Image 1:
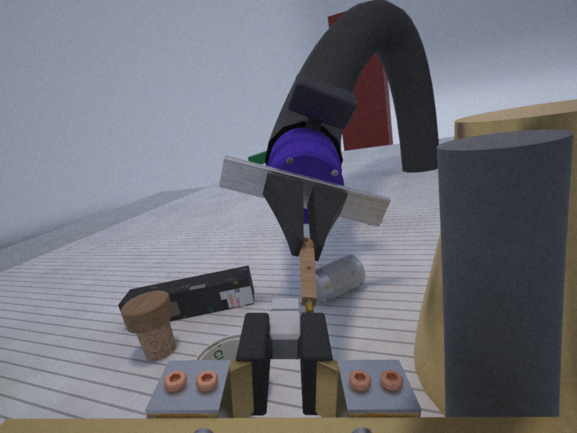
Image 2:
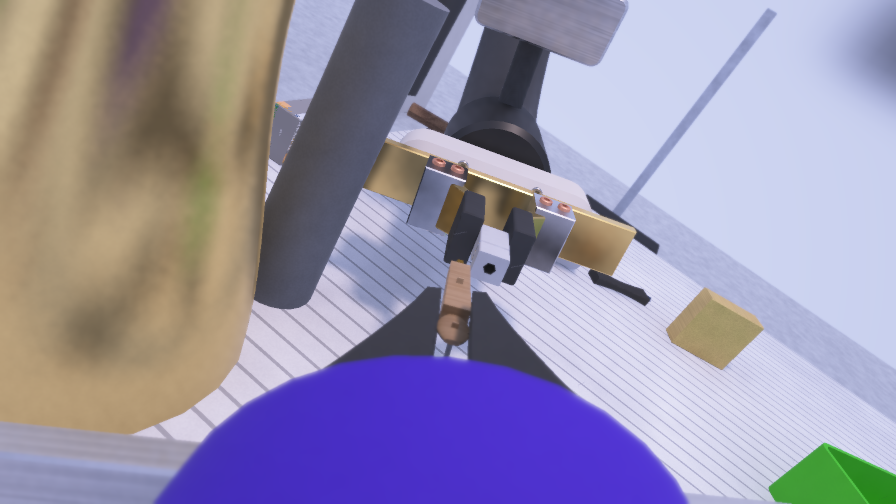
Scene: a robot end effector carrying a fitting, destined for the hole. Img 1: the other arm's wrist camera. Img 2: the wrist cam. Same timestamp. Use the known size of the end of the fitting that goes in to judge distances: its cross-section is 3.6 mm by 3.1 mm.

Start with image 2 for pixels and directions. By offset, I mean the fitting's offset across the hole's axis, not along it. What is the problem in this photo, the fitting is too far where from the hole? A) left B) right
A
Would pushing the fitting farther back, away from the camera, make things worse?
No
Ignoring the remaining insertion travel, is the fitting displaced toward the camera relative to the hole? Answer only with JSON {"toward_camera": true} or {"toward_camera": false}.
{"toward_camera": true}
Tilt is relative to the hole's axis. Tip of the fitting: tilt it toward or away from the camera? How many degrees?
Toward, 9.8°
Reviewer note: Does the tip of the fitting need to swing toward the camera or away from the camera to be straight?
The tip needs to swing 9.8° toward the camera.
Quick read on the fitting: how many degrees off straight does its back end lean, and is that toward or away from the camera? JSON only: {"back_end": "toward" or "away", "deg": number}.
{"back_end": "toward", "deg": 9.8}
